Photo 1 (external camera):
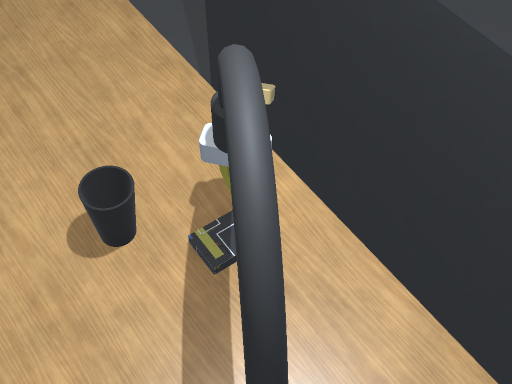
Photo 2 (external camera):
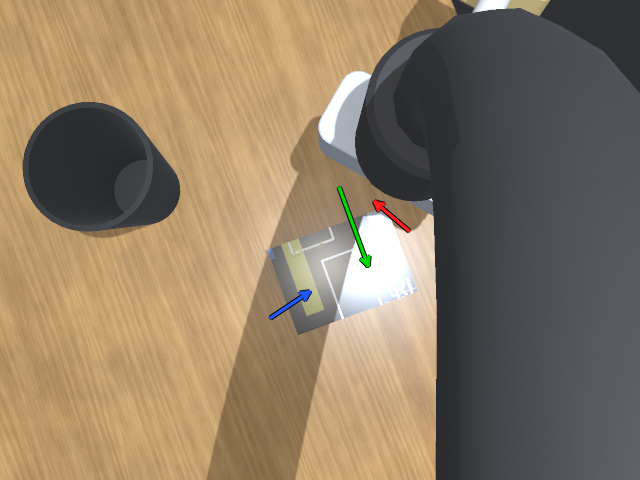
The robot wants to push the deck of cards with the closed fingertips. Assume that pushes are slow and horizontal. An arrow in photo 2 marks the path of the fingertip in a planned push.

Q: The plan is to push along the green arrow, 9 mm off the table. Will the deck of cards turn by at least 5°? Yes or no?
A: Yes
